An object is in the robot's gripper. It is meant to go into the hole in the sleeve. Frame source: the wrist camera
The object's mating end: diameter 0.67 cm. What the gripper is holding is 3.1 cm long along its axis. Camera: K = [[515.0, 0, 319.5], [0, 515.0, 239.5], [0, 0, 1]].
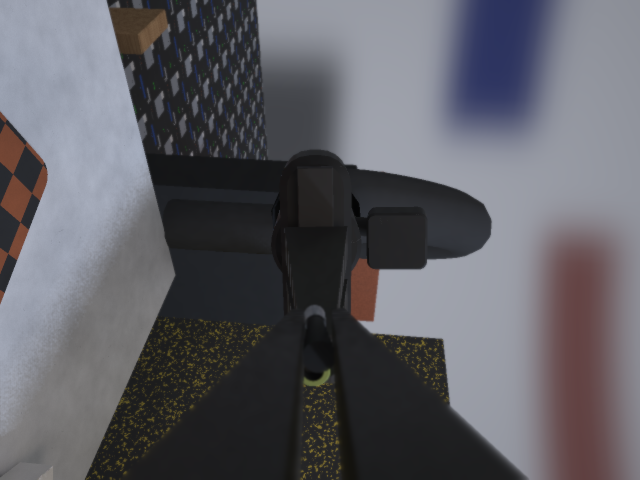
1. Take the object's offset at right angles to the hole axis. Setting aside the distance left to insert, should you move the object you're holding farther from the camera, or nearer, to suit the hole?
Farther
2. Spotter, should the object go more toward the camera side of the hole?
No
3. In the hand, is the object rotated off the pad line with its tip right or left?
left
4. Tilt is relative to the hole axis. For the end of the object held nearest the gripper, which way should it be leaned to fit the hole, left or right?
left
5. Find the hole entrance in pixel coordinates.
(313, 371)
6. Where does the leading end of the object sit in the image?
(314, 314)
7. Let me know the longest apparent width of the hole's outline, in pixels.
22
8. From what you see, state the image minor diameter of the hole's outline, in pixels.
19
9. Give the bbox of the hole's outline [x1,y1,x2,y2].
[302, 362, 323, 381]
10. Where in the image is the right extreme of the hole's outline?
(323, 371)
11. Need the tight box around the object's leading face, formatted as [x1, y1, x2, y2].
[304, 304, 324, 323]
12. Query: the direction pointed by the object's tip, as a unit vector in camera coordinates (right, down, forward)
[-0.05, -0.23, 0.97]
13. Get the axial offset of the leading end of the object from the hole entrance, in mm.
2.4
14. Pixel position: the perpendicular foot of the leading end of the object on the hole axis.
(313, 375)
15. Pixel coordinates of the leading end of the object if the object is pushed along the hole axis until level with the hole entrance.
(314, 311)
